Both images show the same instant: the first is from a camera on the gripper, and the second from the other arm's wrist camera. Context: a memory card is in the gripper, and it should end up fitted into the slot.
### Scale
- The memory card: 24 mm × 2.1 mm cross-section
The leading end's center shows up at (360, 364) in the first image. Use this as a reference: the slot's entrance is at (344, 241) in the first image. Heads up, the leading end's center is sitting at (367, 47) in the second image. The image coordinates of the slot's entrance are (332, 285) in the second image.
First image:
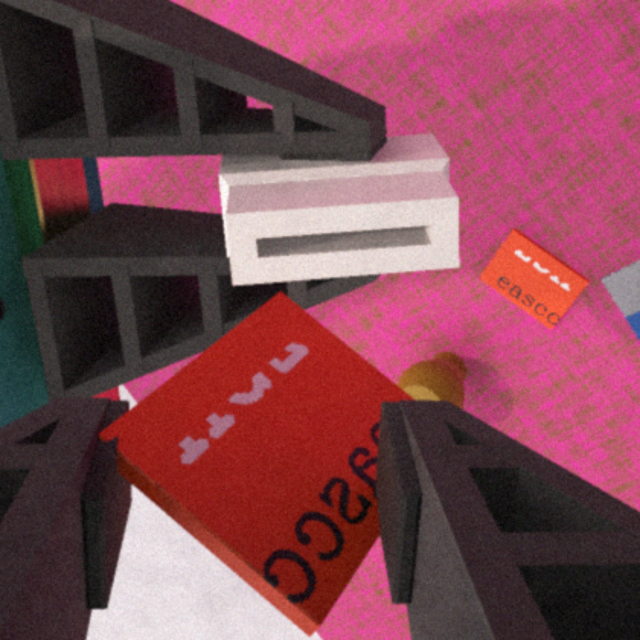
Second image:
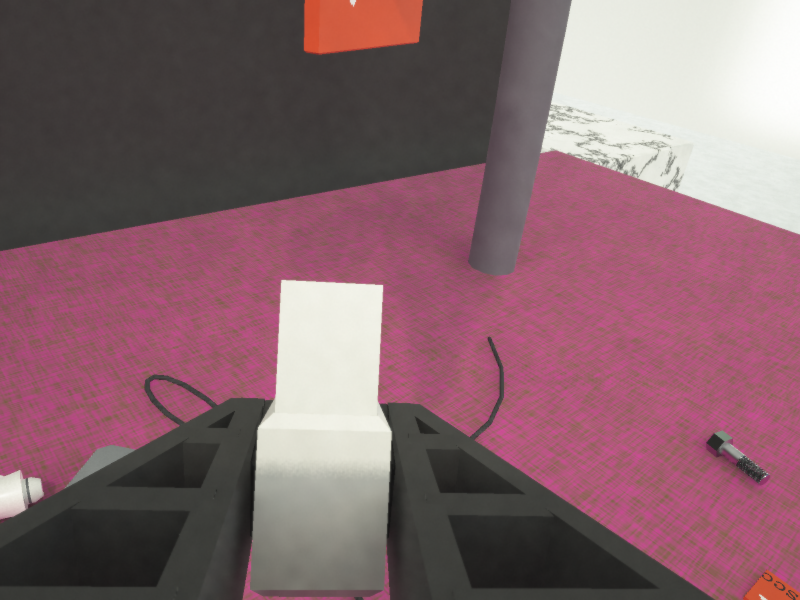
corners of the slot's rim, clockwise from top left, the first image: (255, 238), (431, 225), (432, 244), (257, 258)
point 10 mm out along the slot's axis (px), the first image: (350, 267)
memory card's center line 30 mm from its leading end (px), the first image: (215, 521)
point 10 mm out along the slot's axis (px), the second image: (336, 209)
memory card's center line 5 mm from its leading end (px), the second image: (370, 5)
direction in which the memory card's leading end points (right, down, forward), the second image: [-0.08, 0.87, 0.48]
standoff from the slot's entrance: 31.3 mm
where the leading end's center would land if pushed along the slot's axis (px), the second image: (355, 286)
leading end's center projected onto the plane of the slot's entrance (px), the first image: (340, 262)

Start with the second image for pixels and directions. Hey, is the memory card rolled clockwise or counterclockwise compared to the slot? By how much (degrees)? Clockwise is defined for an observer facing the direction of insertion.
clockwise, 35 degrees

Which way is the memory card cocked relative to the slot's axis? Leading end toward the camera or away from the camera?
away

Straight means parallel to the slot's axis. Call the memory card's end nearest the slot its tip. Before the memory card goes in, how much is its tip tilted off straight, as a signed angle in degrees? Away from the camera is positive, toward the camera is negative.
+29°

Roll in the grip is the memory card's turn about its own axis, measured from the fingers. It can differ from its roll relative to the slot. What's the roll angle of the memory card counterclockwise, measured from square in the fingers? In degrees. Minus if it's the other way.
-27

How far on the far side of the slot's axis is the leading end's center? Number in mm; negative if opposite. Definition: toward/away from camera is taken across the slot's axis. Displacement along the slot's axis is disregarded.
-0.7

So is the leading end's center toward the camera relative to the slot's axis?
yes

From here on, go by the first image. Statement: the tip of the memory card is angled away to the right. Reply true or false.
true

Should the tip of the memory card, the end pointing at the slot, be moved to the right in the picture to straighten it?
No

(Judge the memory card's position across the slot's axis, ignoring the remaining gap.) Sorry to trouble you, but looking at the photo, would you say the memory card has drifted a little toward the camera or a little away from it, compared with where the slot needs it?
away

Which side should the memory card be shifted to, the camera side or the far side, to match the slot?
The camera side, 2.9 mm.
